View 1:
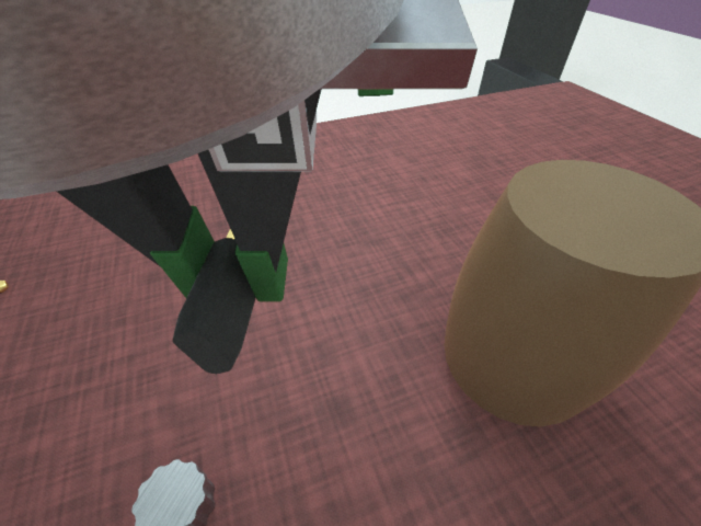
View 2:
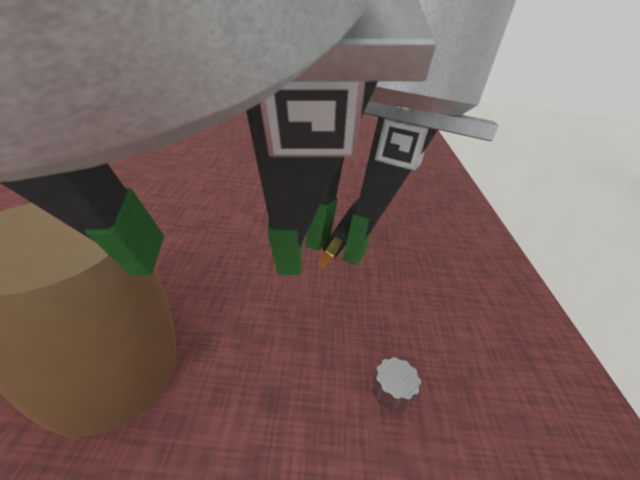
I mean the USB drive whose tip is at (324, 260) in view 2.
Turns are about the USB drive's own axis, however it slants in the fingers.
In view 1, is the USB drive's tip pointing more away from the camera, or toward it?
away
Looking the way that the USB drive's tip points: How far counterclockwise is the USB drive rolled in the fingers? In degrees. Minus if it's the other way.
21
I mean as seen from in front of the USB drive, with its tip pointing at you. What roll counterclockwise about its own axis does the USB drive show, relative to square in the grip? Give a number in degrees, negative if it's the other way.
-21
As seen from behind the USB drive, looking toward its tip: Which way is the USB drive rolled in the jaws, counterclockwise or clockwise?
counterclockwise
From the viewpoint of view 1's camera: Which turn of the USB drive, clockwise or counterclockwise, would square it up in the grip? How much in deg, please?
clockwise, 21°
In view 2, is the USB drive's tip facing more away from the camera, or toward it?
toward
